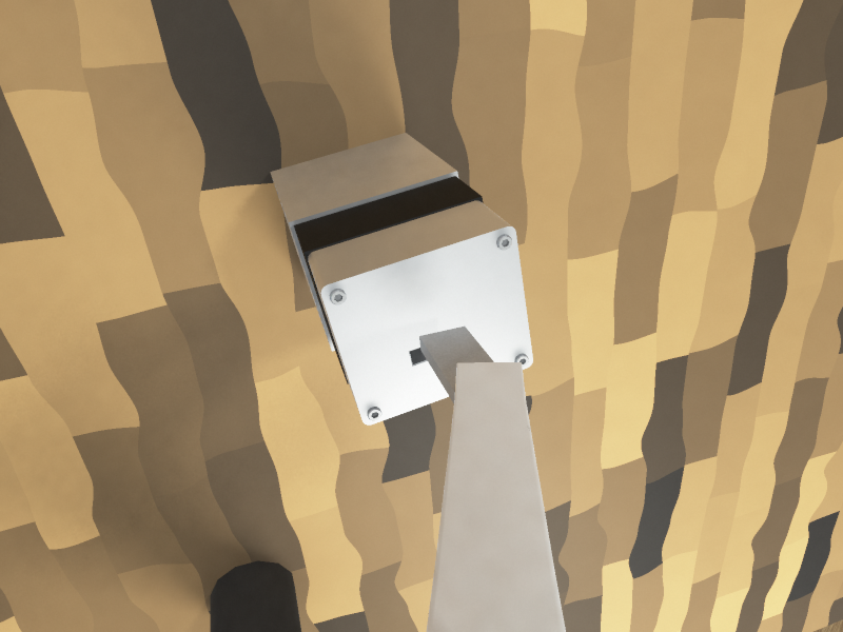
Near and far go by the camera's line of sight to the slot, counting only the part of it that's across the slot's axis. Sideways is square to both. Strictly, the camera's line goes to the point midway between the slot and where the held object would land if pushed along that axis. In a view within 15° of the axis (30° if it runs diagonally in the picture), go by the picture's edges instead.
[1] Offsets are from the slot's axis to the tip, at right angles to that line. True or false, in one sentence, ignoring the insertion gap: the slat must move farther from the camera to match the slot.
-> True, it must move farther from the camera.

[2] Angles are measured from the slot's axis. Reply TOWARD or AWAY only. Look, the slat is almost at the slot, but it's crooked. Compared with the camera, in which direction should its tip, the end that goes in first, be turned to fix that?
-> TOWARD

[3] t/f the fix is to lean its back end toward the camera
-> false

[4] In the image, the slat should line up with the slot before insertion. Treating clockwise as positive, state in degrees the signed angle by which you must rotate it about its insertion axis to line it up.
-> -7°

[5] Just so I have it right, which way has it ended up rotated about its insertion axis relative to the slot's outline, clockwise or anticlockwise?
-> Clockwise

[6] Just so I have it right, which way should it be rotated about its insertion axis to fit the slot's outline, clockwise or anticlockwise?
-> Anticlockwise
